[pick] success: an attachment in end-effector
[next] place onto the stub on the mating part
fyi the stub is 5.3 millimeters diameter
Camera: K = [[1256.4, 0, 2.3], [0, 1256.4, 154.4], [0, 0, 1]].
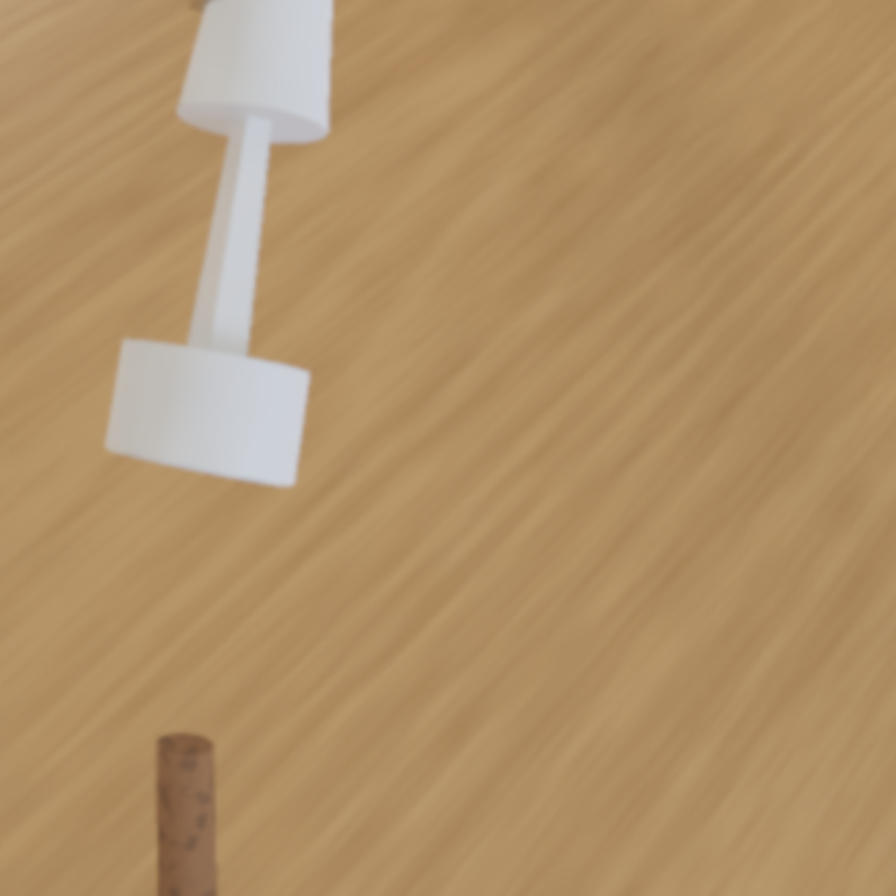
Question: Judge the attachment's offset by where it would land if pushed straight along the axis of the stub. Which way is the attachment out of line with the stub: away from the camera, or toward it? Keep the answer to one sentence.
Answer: It is out of line toward the camera.

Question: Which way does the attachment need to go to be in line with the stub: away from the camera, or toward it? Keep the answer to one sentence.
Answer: It needs to go away from the camera.

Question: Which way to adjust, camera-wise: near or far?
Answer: Far.

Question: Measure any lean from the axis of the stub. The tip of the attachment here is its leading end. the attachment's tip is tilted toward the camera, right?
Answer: yes

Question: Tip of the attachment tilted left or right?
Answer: Left

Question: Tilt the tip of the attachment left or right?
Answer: Right

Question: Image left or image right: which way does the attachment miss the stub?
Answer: Image right
